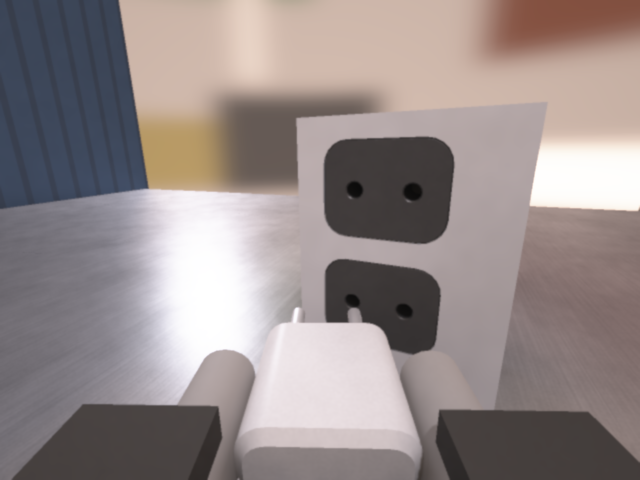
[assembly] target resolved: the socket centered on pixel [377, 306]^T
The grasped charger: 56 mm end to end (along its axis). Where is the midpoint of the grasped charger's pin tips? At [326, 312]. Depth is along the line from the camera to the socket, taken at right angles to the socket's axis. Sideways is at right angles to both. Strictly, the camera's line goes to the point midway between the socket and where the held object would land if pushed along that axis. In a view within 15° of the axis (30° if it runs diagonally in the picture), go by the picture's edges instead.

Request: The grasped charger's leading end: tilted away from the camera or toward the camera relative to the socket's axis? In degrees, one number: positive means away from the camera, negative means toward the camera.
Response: 12
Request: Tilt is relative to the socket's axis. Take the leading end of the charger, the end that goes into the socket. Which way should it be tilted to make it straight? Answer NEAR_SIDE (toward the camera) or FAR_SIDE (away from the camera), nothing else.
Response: NEAR_SIDE
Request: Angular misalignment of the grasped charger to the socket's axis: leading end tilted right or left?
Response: Left
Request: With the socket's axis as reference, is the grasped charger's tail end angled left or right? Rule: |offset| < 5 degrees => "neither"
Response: Right
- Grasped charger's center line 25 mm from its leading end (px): [326, 359]
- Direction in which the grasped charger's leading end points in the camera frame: [0.04, -0.27, 0.96]
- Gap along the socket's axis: 12.4 mm
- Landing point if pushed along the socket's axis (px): [338, 297]
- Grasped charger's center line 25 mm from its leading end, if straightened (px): [291, 354]
